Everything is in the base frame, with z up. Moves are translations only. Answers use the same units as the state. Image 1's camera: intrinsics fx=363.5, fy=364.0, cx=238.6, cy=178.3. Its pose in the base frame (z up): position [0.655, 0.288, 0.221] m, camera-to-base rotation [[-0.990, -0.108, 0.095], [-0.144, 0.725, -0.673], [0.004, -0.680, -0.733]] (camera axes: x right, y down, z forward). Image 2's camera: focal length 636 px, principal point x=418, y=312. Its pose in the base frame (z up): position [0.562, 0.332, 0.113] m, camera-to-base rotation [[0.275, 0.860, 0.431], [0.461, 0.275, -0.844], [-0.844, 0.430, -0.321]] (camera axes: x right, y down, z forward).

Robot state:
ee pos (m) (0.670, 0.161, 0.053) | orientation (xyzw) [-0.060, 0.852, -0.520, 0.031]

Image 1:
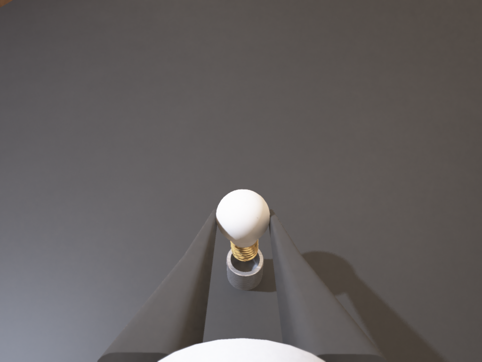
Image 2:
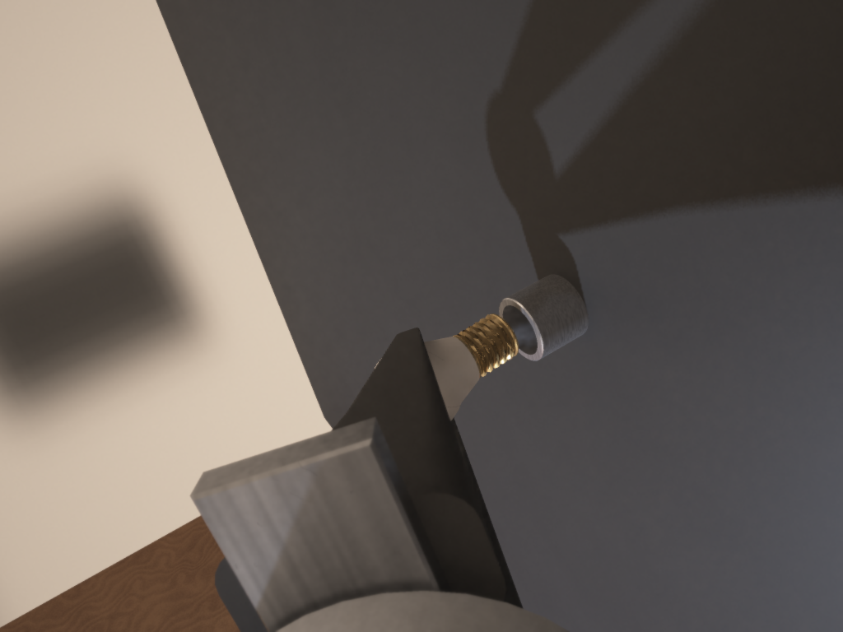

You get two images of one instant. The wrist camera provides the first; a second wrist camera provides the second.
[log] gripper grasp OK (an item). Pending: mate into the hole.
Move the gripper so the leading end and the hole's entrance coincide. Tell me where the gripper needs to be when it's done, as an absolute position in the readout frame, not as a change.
(0.669, 0.165, 0.049)
